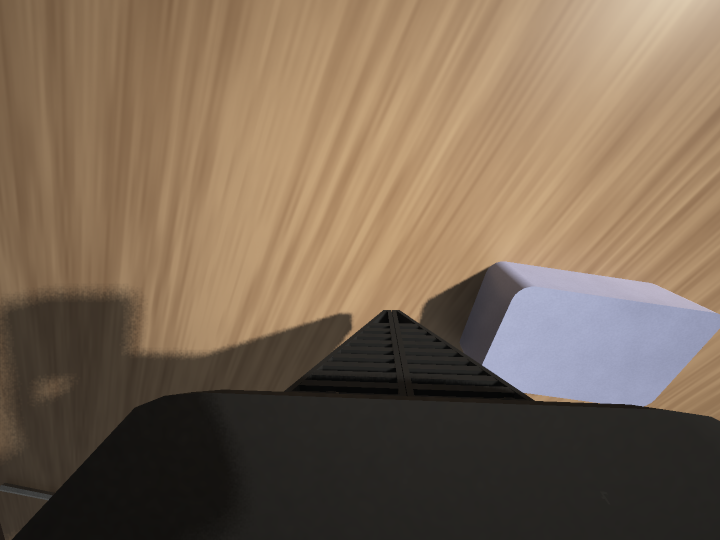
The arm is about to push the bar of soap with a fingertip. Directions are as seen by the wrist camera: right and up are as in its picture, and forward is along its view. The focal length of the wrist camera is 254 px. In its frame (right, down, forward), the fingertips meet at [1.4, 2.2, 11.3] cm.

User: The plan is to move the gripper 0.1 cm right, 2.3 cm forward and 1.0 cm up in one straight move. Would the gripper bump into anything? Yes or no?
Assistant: Yes

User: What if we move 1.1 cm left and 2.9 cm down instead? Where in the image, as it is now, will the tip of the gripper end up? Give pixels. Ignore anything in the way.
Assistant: [366, 384]
